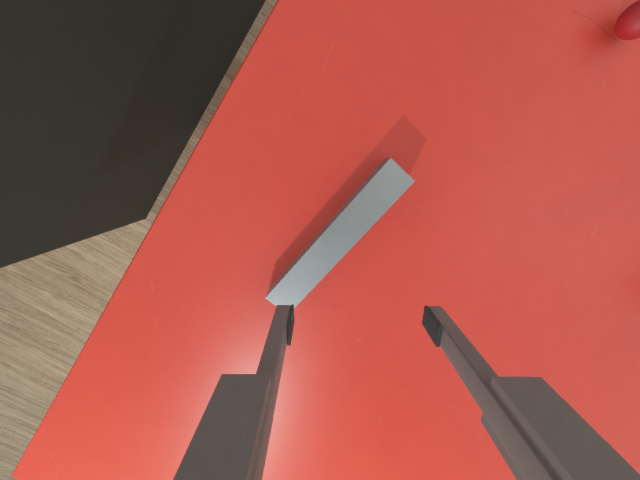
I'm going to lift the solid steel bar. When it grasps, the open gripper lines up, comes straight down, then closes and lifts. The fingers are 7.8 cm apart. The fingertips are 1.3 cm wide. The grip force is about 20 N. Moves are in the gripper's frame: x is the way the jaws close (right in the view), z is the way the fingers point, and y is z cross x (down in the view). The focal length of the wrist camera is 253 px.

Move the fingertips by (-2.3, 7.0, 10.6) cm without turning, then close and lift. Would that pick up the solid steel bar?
No

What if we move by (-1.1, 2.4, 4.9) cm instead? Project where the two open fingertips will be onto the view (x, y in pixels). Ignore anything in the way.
(288, 304) and (383, 305)

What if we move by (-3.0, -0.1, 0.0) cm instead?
(245, 311) and (374, 313)

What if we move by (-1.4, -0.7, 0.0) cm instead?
(270, 302) and (401, 303)

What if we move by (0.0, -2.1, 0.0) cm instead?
(293, 281) and (427, 283)
